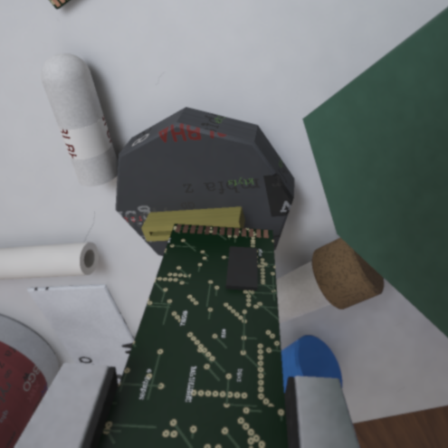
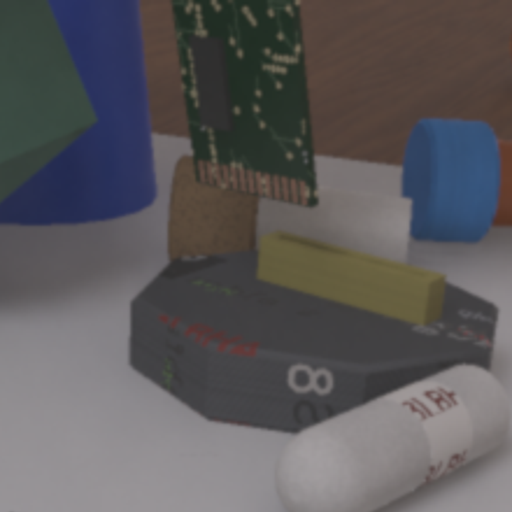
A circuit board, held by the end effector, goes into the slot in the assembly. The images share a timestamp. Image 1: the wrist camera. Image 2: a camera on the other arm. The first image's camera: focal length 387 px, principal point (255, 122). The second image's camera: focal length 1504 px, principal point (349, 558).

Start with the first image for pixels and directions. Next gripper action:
Tilt the circuit board's rear end 3 degrees to the left and 10 degrees away from the viewer, pivoting on its leading end. Roll it 14 degrees anticlockwise, as seen from its rear end. Move the circuit board 0.0089 m to the left and 0.0133 m away from the viewer. Then guide it straight in.

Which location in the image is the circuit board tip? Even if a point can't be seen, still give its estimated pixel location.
(223, 228)

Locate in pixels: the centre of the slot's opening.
(191, 231)

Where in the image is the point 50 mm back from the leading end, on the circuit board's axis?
(198, 414)

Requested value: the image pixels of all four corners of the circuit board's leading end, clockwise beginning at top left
(174, 223), (272, 229), (272, 234), (174, 228)

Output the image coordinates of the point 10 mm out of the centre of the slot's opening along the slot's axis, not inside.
(182, 256)

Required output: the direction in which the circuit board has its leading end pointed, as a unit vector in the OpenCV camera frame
[0.00, -0.33, 0.95]

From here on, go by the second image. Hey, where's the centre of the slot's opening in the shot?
(351, 255)

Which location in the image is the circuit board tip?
(255, 194)

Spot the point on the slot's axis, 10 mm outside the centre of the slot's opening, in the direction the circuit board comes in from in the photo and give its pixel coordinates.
(357, 193)

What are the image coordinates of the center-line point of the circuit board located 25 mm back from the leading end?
(236, 29)

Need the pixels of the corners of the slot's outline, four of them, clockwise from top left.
(276, 237), (282, 235), (429, 274), (423, 276)

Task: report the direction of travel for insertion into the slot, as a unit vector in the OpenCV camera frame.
[-0.10, 0.89, 0.45]

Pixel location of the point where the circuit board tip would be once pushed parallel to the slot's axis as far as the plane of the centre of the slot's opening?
(251, 245)

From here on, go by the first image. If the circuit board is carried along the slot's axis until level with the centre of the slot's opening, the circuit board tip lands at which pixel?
(228, 209)
